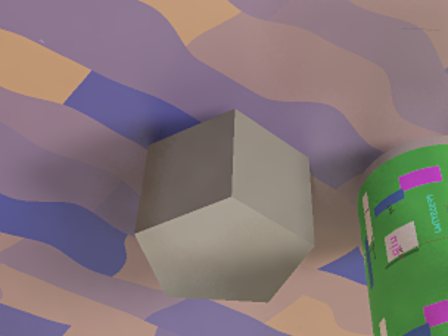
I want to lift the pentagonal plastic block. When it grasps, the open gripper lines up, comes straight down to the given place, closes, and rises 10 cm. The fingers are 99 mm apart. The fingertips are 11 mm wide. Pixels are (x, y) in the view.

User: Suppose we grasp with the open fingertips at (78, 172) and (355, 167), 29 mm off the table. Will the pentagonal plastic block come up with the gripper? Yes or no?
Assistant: No
